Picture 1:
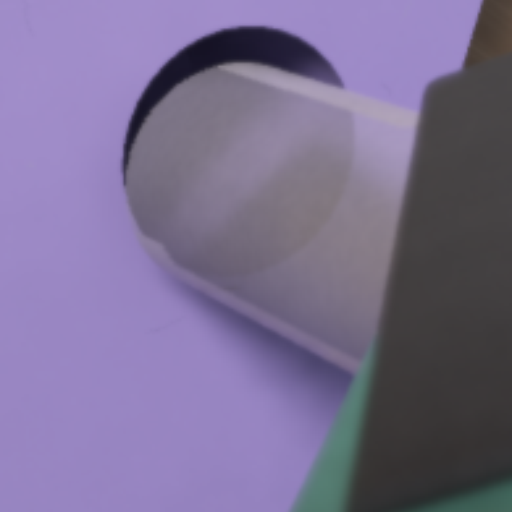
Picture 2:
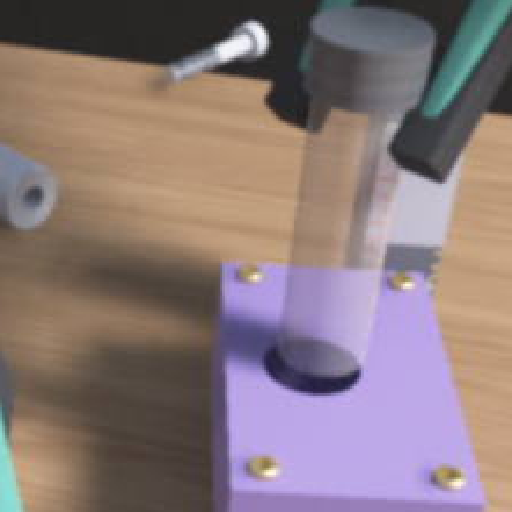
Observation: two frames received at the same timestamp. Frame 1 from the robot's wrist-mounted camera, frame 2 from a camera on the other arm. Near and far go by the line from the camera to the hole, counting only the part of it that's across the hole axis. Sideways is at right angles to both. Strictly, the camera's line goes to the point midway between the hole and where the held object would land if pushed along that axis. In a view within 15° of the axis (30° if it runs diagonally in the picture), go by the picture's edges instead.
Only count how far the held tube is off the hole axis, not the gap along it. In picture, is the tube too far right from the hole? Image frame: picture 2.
Yes
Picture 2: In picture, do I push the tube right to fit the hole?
No
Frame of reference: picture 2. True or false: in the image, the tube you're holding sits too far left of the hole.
False
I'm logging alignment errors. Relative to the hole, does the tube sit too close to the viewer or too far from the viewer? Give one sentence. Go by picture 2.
It sits too far from the viewer.
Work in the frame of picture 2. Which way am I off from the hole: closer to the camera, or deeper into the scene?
Deeper into the scene.
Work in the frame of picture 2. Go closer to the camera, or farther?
Closer.
